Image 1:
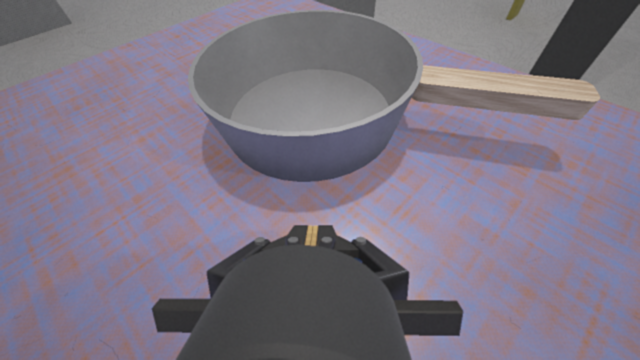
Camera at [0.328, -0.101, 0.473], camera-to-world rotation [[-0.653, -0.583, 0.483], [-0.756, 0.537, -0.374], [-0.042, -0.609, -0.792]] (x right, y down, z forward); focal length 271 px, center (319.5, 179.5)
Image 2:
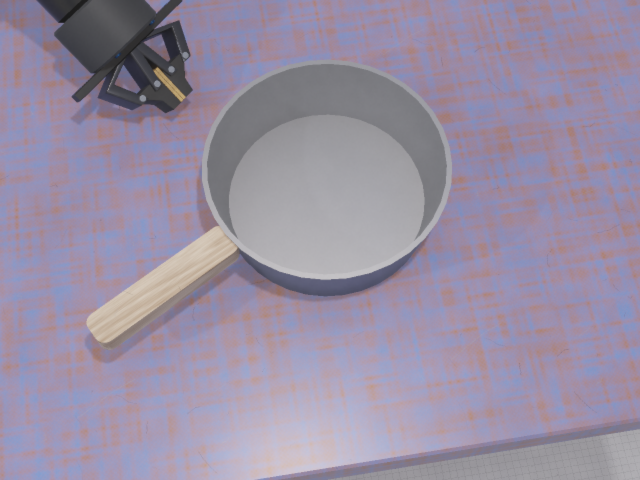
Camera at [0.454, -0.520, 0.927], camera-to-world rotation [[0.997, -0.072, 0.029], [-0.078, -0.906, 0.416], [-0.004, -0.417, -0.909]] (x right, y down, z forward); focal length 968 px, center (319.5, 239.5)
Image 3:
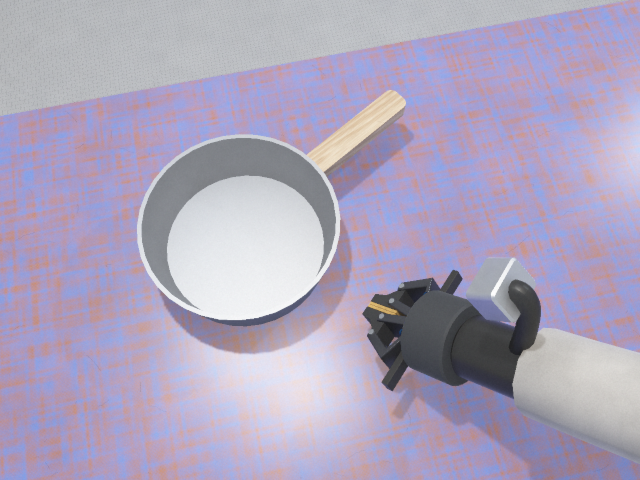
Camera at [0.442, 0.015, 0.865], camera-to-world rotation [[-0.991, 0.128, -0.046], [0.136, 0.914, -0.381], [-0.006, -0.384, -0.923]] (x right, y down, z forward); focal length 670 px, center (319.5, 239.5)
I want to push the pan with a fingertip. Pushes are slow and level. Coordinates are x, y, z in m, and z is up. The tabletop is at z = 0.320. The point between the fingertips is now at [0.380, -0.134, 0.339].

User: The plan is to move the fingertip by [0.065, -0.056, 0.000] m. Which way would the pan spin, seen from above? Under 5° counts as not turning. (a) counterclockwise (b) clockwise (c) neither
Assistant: c
